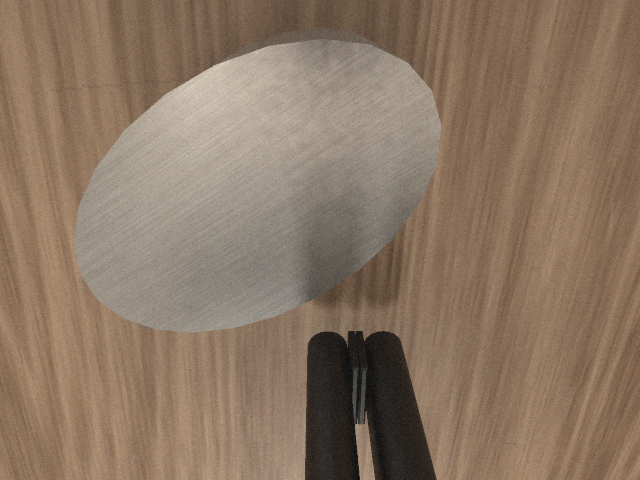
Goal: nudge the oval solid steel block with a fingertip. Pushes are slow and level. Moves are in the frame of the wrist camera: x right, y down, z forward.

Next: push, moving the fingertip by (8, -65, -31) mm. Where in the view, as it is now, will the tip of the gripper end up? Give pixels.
(407, 59)

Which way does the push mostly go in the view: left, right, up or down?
up

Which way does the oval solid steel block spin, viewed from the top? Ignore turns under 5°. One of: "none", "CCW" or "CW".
CCW

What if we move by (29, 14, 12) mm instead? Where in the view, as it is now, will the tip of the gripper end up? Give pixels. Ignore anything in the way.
(454, 398)
